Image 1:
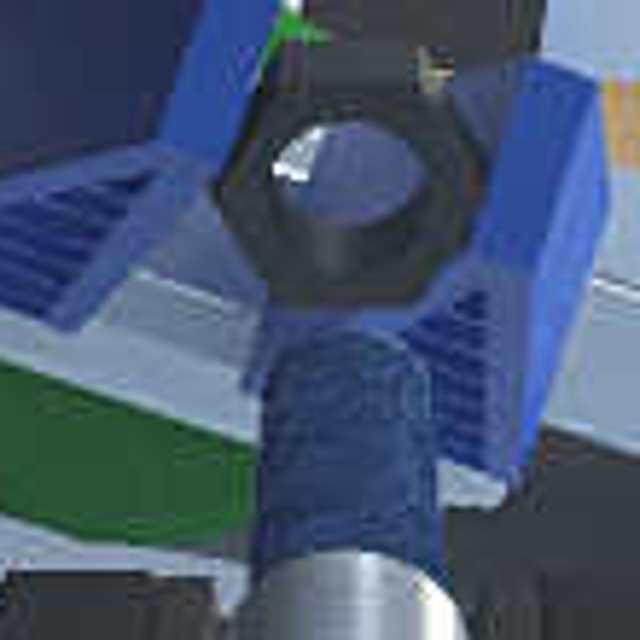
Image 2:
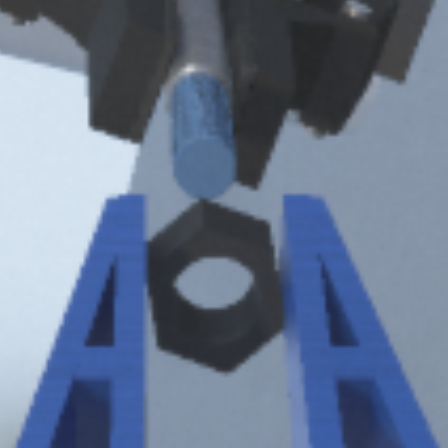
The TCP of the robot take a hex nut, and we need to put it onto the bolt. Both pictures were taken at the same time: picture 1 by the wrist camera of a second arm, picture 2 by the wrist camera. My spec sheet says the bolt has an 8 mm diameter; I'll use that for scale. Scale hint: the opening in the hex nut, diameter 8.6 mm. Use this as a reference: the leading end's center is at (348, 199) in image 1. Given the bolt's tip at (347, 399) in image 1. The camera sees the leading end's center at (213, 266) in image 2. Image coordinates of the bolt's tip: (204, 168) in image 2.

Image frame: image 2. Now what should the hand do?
It's lined up and straight, so slide it straight on.

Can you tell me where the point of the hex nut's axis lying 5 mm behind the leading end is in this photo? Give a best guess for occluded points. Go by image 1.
(348, 164)

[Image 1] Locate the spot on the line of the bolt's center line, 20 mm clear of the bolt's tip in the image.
(348, 228)

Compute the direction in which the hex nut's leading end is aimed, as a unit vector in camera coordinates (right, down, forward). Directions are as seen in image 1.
[-0.04, 0.42, -0.91]

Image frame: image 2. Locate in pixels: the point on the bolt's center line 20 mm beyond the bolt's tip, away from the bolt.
(211, 248)

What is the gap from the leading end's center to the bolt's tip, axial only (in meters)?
0.0240

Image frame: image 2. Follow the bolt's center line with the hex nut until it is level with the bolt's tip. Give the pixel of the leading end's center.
(204, 168)

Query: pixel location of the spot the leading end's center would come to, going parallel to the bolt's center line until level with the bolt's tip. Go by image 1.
(347, 399)

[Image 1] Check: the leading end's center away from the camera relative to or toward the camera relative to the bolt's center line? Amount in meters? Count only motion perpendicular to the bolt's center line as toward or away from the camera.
0.0000 m
